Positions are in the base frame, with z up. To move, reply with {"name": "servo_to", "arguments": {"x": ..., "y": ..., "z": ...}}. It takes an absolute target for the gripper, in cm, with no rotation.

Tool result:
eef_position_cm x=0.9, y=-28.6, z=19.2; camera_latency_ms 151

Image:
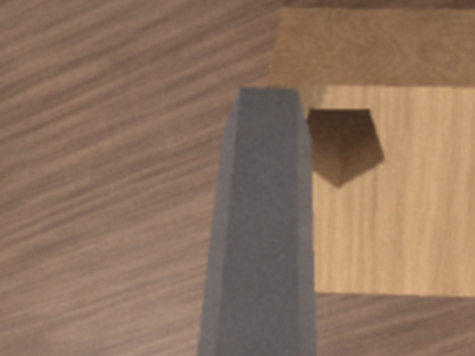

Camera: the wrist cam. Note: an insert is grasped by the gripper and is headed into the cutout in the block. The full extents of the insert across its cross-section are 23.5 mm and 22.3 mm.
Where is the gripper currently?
x=0.9, y=-28.6, z=19.2
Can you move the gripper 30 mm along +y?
{"name": "servo_to", "arguments": {"x": 0.9, "y": -25.6, "z": 19.2}}
